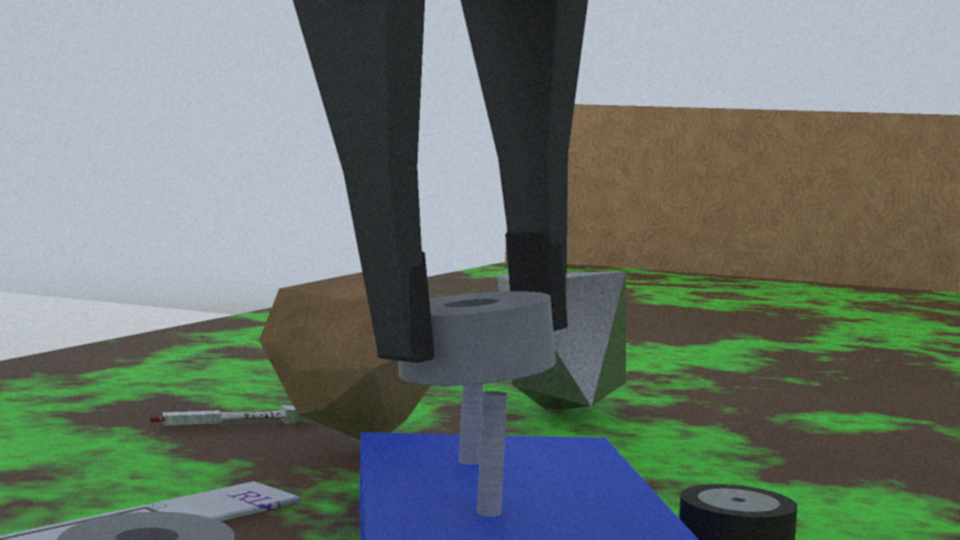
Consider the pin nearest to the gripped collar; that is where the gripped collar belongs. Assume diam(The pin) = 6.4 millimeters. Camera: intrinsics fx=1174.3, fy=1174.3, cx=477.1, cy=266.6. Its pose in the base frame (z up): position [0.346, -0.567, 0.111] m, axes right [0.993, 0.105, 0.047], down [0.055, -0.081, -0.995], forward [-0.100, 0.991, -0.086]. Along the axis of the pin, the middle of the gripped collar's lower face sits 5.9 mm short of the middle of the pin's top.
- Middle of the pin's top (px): (494, 393)
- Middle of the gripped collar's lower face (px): (477, 369)
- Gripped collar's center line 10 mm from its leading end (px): (474, 331)
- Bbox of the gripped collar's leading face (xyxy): [399, 354, 555, 385]
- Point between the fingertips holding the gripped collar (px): (476, 342)
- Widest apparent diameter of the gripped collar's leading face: 156 px
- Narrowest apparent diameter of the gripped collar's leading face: 29 px
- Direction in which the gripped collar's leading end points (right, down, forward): [0.09, 0.99, 0.10]
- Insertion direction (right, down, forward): [-0.05, 1.00, 0.09]
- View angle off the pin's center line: 79.0°
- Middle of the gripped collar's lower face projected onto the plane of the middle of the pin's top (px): (476, 391)
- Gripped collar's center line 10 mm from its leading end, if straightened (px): (479, 331)
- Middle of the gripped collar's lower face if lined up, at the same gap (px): (495, 371)
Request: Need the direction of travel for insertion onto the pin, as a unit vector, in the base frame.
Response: [0.00, 0.00, -1.00]
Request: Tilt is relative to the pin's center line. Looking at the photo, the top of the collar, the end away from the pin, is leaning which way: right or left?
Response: left
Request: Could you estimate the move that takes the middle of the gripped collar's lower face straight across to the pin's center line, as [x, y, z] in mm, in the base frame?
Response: [5.0, -1.1, 0.0]
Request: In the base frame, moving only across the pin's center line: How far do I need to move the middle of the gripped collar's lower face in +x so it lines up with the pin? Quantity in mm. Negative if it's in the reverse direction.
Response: 5.0
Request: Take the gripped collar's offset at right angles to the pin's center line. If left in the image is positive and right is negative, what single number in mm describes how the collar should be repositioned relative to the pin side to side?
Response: -4.9 mm
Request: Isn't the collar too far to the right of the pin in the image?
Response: No
